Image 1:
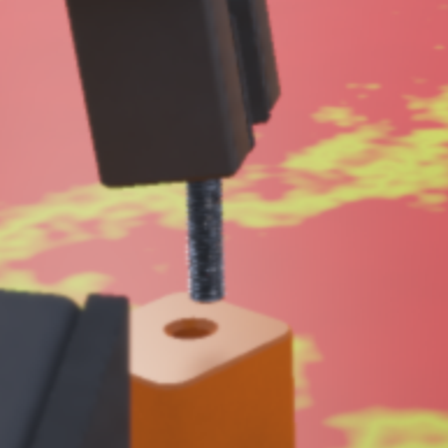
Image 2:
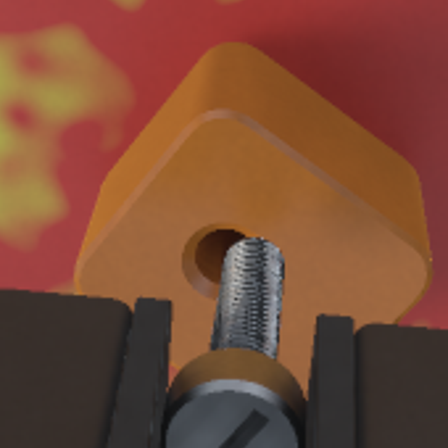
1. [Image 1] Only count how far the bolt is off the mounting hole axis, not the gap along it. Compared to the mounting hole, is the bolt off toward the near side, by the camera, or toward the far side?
Toward the near side, 3.0 mm.

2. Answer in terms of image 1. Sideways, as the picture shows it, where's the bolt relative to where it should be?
Too far right

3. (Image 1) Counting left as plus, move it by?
2.3 mm

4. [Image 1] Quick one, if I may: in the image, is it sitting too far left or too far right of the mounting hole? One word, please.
right
